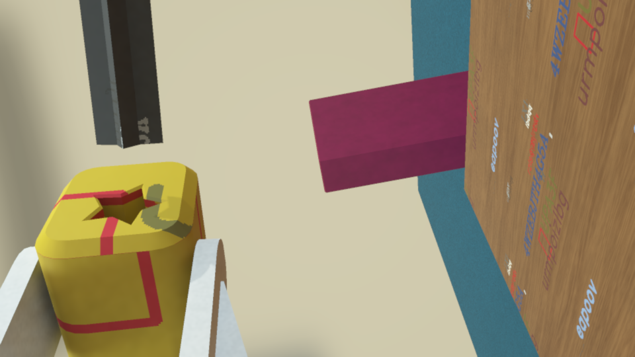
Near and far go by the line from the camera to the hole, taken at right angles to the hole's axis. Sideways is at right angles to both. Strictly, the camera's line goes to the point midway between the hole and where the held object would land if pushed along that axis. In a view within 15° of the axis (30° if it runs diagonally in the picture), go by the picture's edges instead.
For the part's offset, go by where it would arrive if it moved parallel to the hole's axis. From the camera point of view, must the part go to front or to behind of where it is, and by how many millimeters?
To front, 1.3 mm
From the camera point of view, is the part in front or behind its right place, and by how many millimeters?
Behind, 1.3 mm
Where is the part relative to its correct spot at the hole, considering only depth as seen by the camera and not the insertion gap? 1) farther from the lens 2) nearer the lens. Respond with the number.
1
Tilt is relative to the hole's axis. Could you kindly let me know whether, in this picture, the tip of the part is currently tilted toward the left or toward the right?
The tip is tilted toward the left.
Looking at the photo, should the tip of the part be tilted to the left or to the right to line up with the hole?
To the right.
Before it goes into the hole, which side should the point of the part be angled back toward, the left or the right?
It should be angled back toward the right.
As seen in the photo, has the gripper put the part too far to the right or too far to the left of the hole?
It has put it too far to the right.
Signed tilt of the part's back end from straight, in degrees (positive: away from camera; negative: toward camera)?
+12°
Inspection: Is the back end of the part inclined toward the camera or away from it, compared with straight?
The back end is inclined 12° away from the camera.
